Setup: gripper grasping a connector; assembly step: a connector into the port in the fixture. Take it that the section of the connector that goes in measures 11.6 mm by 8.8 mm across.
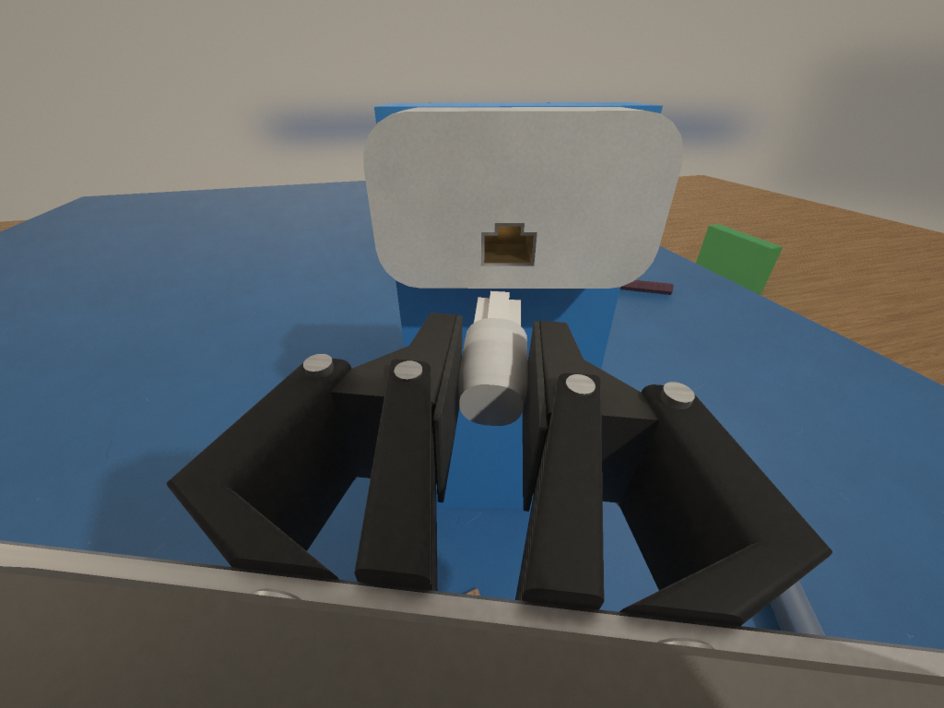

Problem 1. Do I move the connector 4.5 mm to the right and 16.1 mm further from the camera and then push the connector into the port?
No. That move goes the wrong way. Swing the connector's tail end 5 deg to the right and 3 deg nearer to the camera, pivoting on its tip. Shift the connector 4.5 mm to the right and 16.1 mm nearer to the camera. Then slide it straight in.

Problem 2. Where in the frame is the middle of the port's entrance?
[508, 249]

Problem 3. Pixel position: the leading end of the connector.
[498, 308]

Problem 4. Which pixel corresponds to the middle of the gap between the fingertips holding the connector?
[494, 360]

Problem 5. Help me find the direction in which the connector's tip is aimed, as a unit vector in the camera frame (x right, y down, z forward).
[0.10, -0.62, 0.78]

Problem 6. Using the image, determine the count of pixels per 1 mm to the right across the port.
4.0

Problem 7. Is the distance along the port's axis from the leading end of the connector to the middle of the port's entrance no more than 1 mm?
yes

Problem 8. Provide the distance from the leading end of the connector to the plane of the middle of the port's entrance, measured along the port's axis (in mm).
0.8 mm

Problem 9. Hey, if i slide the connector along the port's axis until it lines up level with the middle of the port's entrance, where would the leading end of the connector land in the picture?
[498, 307]

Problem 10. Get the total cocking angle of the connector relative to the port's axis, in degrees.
6 deg
